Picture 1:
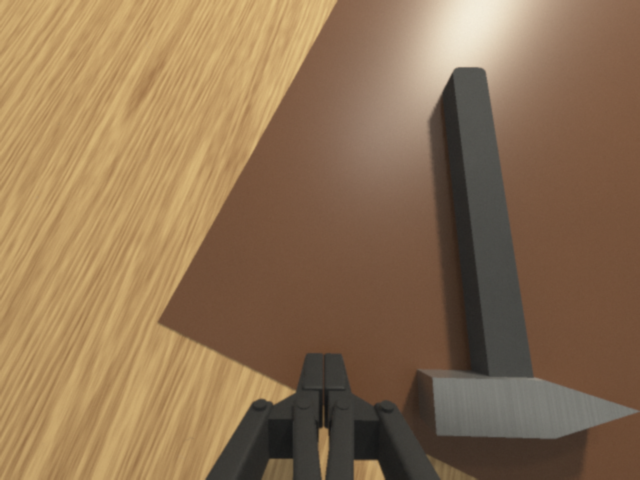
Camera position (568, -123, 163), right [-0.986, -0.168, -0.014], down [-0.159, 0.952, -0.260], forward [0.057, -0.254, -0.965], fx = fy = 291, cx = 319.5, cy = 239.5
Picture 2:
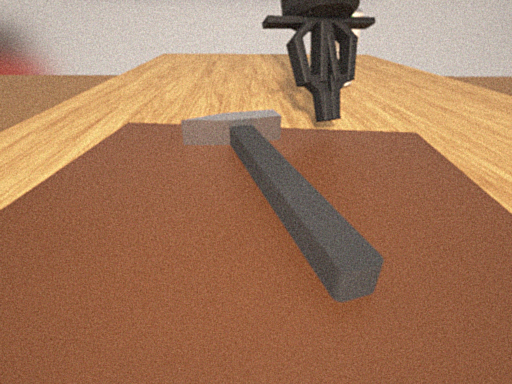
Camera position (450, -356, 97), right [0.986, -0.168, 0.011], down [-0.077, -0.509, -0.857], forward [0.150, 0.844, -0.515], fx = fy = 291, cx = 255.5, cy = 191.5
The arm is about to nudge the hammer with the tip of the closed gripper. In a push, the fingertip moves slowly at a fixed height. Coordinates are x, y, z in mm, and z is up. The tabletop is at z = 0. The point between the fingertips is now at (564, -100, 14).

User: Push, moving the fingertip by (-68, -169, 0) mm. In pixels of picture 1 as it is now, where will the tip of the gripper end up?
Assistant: (479, 94)

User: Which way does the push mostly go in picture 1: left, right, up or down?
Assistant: up

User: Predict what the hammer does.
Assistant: It slides, and turns clockwise by about 10° (seen from above).
